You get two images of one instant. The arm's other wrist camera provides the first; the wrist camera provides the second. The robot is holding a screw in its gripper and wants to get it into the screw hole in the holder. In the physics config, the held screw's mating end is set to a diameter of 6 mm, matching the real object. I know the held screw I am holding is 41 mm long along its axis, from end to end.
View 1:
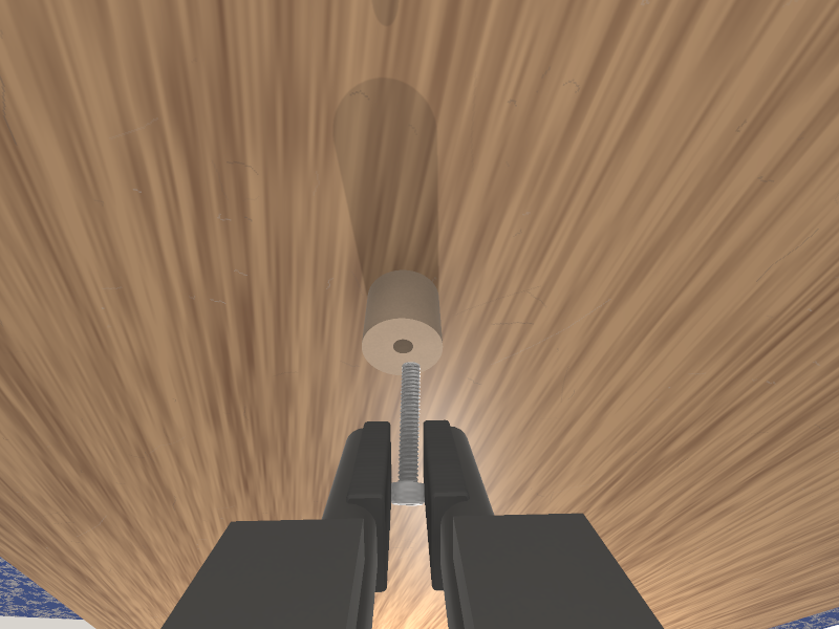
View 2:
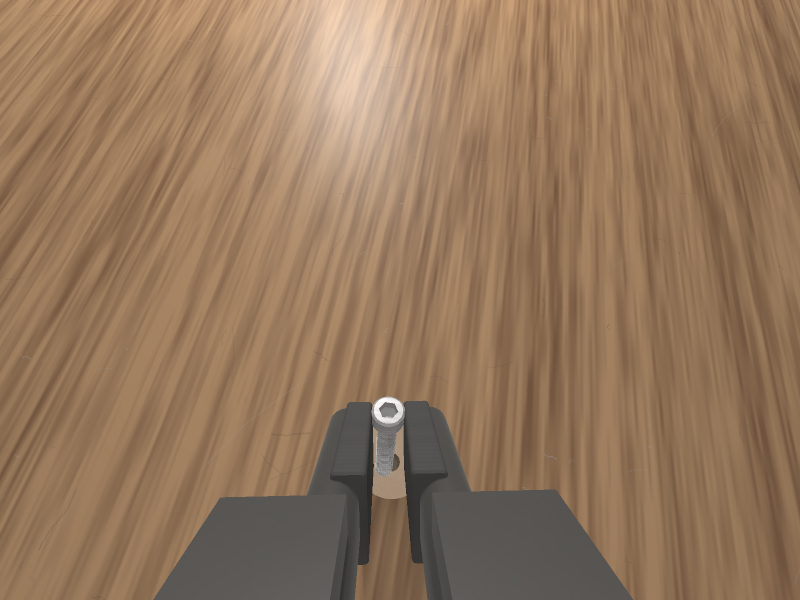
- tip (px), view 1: [411, 365]
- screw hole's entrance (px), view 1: [403, 346]
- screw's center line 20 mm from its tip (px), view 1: [409, 428]
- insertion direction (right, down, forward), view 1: [0.00, -0.68, 0.73]
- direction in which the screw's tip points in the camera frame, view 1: [0.02, -0.89, 0.46]
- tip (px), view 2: [383, 468]
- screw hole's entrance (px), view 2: [390, 462]
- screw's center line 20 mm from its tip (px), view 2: [385, 443]
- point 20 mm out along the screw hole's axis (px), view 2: [392, 459]
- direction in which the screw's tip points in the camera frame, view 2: [-0.05, 0.68, 0.73]
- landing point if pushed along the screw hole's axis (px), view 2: [383, 469]
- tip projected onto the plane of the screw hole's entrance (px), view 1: [411, 341]

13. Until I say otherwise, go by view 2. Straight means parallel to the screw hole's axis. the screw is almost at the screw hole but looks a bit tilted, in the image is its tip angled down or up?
its tip is angled down.

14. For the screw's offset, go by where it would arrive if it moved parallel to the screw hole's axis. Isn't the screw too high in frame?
No

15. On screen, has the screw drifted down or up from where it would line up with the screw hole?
Down

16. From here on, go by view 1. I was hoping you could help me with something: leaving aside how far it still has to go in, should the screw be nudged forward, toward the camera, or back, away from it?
back

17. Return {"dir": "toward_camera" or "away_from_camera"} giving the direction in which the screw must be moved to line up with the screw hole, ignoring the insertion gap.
{"dir": "away_from_camera"}

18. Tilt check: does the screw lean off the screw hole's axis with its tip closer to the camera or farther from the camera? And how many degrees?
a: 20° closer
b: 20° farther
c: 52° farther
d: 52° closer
a

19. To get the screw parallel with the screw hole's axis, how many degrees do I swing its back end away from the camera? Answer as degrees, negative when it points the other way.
-20
